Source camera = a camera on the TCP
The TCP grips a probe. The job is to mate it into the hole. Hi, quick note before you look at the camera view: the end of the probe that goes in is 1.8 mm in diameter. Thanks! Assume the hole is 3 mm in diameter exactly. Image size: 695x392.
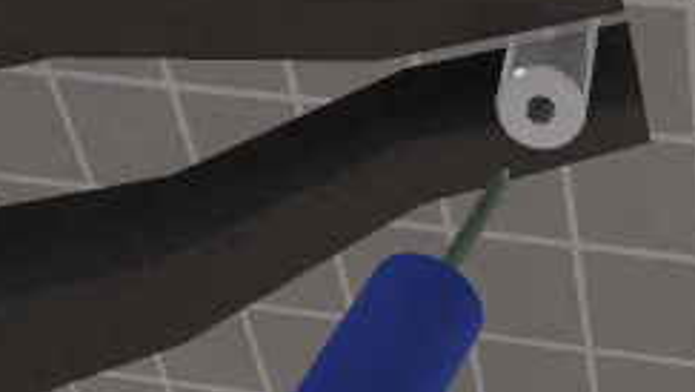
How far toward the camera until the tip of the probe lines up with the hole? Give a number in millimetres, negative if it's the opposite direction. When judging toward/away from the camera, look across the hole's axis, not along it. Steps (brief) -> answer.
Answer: Leading end at [507, 170], hole at [540, 110]
Gap along the axis ≈ 11.8 mm
Pushed straight in, it lands at [520, 110]
Its miss has a component of 5.4 px away from the camera
Scale that way ≈ 9.21 px/mm
Offset = 5.4 / 9.21 = 0.6 mm
So: 0.6

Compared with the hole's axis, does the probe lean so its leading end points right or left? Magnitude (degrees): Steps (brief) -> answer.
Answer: Leading end at [507, 170]
30 mm back along its center line: [391, 360]
If it were straight, that would be at [470, 353]
The difference has a component of 76.9 px left
At about 12.34 px/mm, that's 76.9 / 12.34 = 6.2 mm
Its back end leans asin(6.2 / 30) = 12° that way, so its leading end points right
So: right, 12°

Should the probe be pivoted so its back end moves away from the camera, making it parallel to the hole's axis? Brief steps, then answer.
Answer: Leading end at [507, 170]
30 mm back along its center line: [391, 360]
If it were straight, that would be at [470, 353]
The difference has a component of 29.4 px away from the camera
At about 9.86 px/mm, that's 29.4 / 9.86 = 3.0 mm
Its back end leans asin(3.0 / 30) = 6° that way, so its leading end points toward the camera
So: no
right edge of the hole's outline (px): [555, 113]
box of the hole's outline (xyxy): [525, 96, 555, 124]
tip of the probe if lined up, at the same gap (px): [529, 169]
